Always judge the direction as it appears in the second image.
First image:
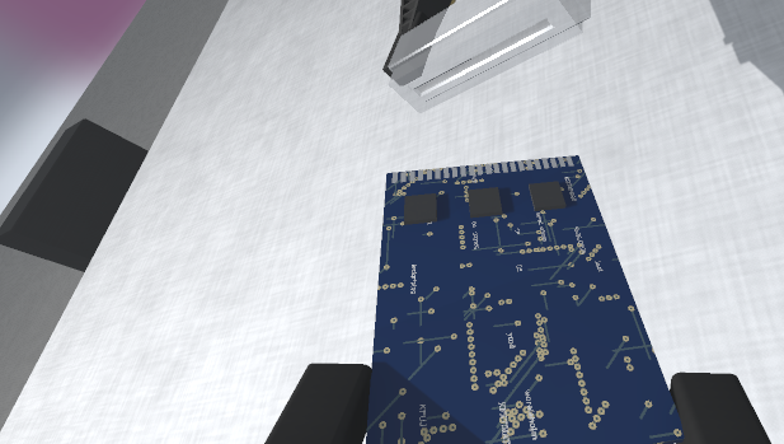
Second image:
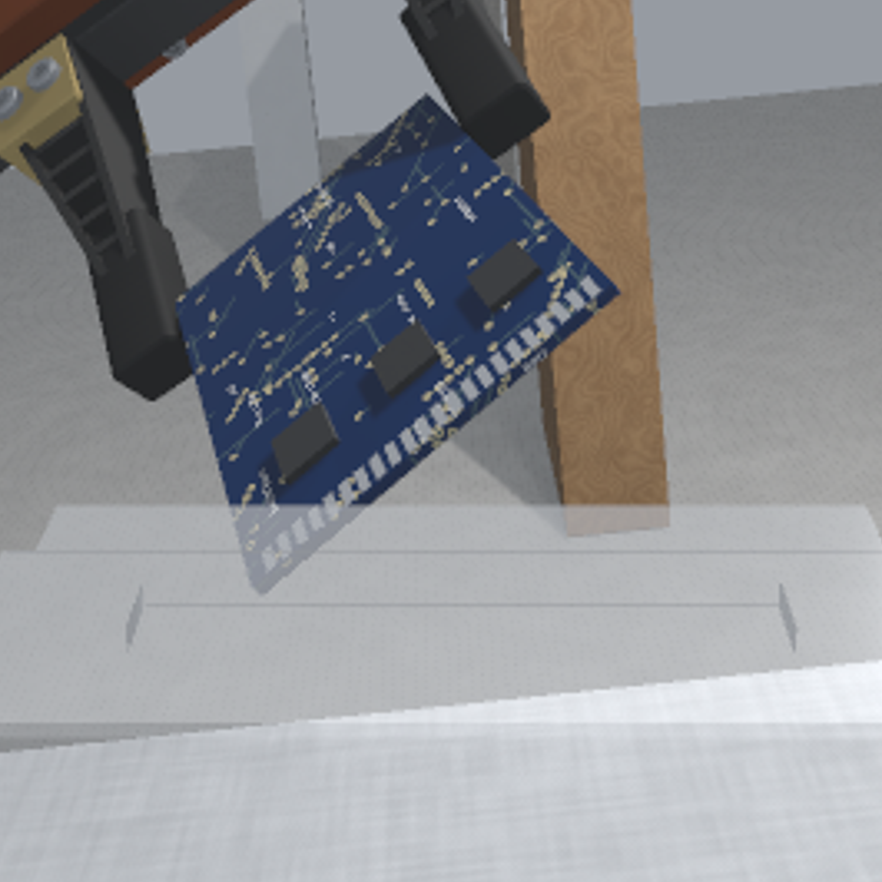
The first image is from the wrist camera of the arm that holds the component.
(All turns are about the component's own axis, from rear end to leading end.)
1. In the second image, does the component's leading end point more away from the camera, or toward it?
toward
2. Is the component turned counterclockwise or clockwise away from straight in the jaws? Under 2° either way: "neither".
neither
